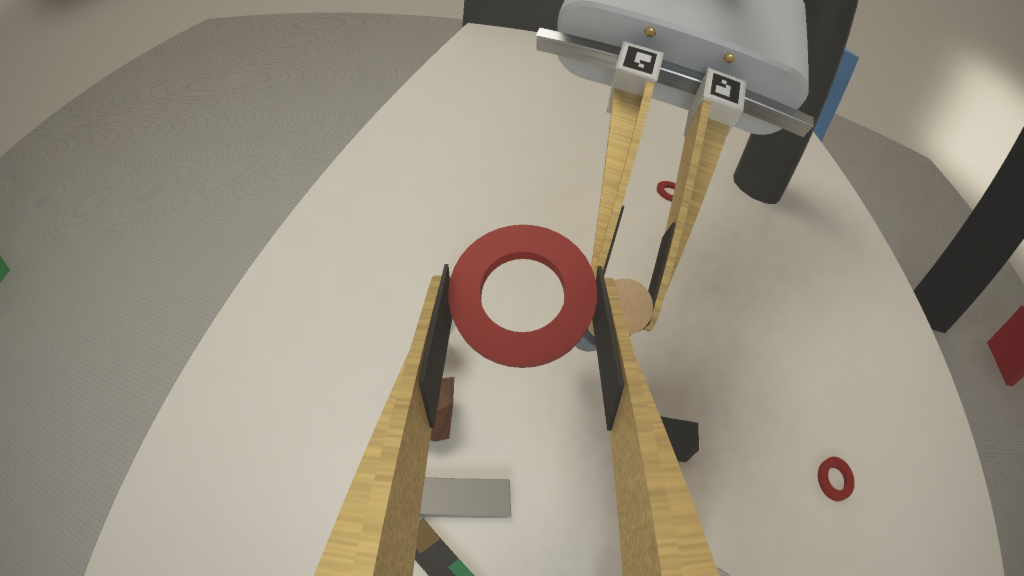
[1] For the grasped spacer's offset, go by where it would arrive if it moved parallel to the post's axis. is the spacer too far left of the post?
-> yes
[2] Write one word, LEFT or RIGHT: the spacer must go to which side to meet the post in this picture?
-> RIGHT
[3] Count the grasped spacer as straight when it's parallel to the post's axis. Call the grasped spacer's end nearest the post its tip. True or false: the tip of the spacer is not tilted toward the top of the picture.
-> True
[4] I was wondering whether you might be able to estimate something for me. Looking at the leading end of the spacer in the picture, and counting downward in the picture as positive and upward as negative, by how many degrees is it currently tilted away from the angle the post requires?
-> +13°
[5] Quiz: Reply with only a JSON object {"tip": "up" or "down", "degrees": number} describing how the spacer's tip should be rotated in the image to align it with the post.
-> {"tip": "up", "degrees": 13}
